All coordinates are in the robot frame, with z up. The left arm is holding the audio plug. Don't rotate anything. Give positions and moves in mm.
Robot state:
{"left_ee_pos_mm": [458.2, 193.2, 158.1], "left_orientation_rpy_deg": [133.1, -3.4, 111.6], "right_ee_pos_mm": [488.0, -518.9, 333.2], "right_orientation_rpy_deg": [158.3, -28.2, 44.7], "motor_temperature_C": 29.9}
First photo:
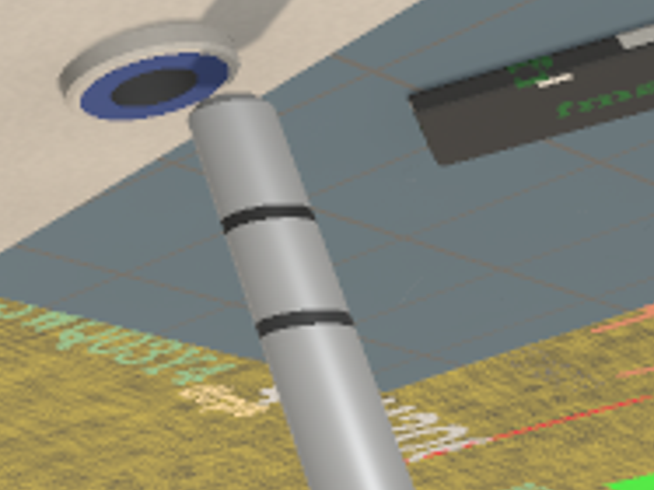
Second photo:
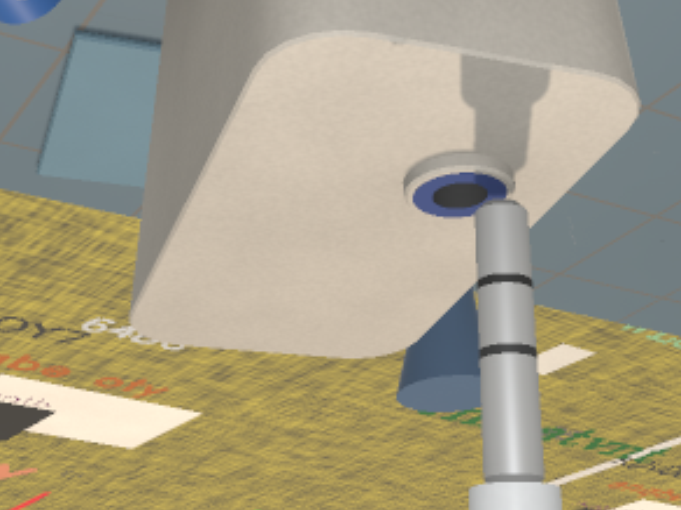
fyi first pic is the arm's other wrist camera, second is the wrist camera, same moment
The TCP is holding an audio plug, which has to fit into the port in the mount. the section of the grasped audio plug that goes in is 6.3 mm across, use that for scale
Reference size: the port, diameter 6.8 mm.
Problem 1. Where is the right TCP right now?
[488.0, -518.9, 333.2]
